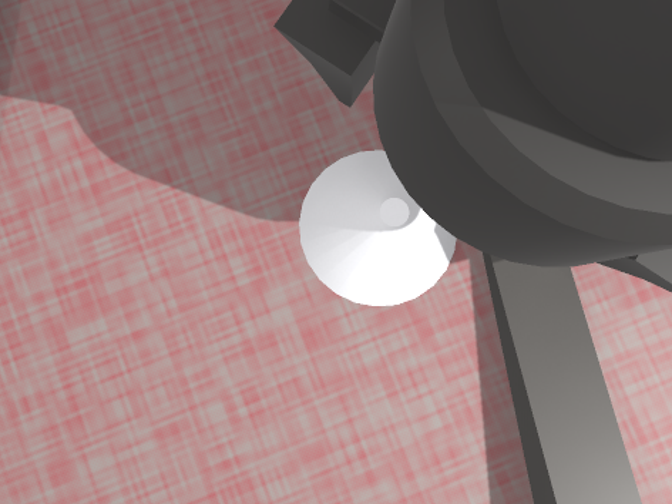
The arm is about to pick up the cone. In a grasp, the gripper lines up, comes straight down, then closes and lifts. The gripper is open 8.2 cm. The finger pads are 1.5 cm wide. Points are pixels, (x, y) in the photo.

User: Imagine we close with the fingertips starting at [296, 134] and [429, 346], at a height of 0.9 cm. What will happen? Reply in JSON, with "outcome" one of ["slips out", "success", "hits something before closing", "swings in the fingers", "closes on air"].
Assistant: {"outcome": "slips out"}
